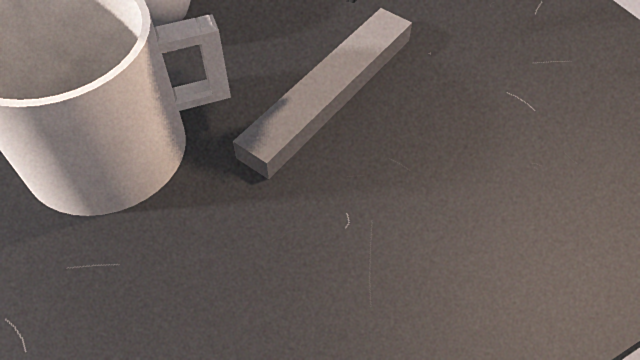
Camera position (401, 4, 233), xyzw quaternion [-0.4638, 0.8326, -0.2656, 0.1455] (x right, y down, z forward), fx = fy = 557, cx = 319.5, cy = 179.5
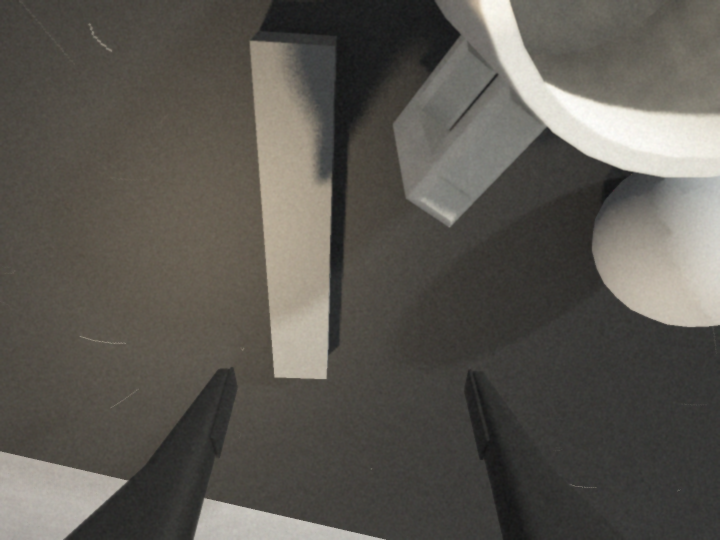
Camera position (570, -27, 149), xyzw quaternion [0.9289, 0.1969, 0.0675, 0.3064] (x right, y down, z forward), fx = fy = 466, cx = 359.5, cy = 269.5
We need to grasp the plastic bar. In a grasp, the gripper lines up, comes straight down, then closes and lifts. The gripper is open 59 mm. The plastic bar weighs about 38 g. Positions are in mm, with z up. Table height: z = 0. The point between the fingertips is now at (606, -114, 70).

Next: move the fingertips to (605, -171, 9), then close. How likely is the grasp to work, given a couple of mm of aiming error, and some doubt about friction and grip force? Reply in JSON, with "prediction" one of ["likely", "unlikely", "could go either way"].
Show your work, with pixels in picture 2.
Open fingertips: (226, 346) and (365, 348)
Their height above the table: 9 mm
Way in: clear.
The fingers overlap it by 5 mm from their tips.
Width at the pads: 22 mm
Once gripped, the pads press on it head-on.
Weight: about 38 g
Center of mass: (299, 240), 53 mm horizontally from the middle of where it's gripped
The pads can hold that.
Answer: {"prediction": "likely"}
